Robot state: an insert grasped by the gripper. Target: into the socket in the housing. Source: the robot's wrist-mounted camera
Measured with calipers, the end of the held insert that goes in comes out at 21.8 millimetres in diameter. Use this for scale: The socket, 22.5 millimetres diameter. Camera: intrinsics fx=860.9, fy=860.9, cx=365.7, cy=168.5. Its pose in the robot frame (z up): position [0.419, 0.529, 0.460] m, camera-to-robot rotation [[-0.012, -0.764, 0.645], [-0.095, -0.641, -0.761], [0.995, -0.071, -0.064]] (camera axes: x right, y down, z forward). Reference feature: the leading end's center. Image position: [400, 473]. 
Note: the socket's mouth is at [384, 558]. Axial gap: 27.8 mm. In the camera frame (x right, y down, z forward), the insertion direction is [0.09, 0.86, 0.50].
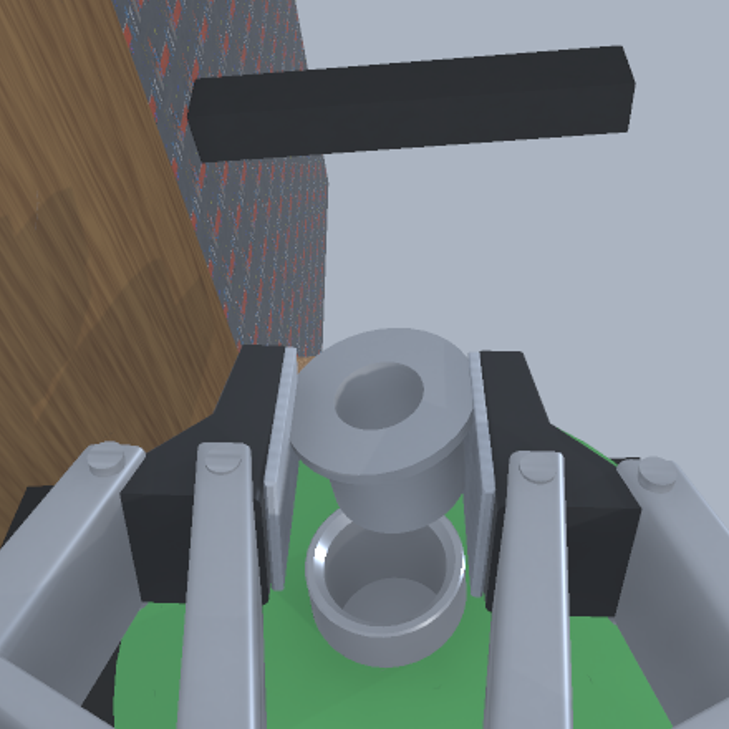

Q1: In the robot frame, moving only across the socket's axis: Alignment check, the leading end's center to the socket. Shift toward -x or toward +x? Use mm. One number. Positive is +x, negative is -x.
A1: 5
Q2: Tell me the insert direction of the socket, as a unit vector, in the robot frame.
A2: [-0.34, -0.94, 0.00]
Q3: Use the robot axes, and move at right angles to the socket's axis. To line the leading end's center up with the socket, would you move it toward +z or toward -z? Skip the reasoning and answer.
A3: -z
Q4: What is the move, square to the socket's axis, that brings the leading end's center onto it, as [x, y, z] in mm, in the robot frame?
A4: [4.6, -1.7, -4.9]
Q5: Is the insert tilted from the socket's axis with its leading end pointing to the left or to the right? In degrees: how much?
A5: 6° right
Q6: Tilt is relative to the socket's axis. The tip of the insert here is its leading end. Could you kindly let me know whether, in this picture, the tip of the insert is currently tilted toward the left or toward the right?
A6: The tip is tilted toward the right.
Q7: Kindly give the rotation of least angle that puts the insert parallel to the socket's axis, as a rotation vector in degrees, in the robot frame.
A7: [6, -2, 0]
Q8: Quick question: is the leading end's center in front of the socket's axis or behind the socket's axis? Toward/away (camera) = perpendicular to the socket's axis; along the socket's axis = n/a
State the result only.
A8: In front
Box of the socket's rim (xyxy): [322, 506, 446, 617]
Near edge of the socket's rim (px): [390, 616]
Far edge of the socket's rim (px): [378, 506]
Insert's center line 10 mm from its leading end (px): [388, 429]
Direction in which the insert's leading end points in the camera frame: [0.20, 0.85, 0.49]
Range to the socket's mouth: 17.1 cm
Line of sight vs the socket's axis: 36°
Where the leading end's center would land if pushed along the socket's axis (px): [411, 582]
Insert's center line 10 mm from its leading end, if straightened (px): [395, 429]
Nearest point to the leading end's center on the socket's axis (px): [370, 450]
